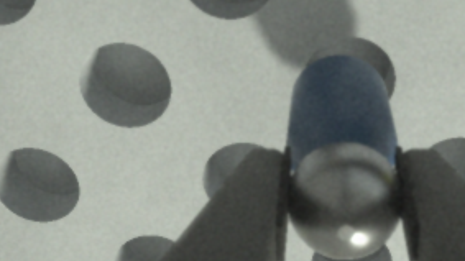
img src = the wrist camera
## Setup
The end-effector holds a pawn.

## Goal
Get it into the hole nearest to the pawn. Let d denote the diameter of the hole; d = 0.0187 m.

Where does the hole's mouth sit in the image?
[349, 80]
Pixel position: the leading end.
[339, 99]
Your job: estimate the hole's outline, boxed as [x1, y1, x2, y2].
[303, 37, 395, 122]
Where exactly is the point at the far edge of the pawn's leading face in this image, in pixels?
[342, 139]
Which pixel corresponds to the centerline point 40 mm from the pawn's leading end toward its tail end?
[345, 215]
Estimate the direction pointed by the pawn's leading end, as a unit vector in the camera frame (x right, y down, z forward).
[0.00, -0.40, 0.92]
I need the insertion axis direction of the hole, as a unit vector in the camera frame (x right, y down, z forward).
[0.00, -0.40, 0.92]
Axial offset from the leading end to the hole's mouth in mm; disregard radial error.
8.1 mm
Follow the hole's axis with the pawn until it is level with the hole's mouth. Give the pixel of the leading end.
[338, 83]
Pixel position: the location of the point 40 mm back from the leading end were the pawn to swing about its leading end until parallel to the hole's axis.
[345, 215]
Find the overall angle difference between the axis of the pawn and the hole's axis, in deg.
0 deg
